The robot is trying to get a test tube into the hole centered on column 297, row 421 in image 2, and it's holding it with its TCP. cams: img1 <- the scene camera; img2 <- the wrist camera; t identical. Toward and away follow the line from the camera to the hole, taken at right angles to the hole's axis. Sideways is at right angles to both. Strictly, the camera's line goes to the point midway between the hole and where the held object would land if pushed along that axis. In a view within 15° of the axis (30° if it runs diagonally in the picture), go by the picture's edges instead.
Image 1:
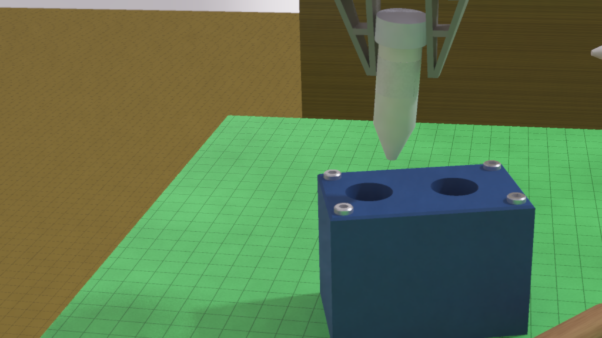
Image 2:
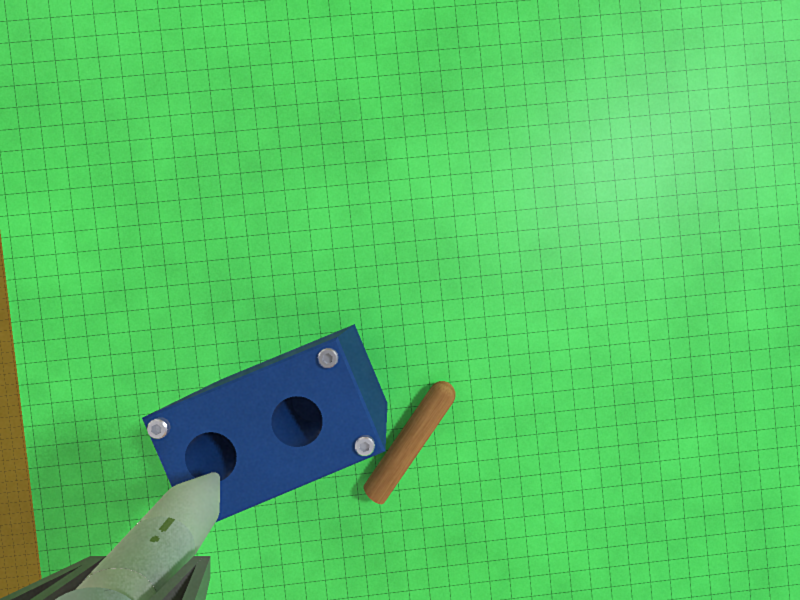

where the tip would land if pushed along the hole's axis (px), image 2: (235, 456)
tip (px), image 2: (213, 478)
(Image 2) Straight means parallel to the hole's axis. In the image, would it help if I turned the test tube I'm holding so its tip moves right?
Yes
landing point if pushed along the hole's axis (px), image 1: (391, 193)
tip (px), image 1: (391, 158)
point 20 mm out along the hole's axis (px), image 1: (455, 137)
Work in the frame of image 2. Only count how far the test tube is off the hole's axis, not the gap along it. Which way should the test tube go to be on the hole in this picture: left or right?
right
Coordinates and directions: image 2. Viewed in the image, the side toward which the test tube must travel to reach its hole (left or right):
Right
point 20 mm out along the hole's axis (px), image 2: (277, 447)
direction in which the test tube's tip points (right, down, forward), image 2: [-0.10, -0.06, 0.99]
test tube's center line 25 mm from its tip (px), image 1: (396, 95)
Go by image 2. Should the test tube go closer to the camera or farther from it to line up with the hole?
Closer
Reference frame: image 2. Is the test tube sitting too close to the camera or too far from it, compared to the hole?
Too far
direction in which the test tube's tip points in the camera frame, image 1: [-0.03, 0.90, 0.43]
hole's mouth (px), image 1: (454, 186)
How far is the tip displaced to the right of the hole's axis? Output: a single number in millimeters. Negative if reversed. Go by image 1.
-23.6
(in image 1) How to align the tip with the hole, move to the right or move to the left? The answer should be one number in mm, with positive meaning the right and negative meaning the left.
23.6
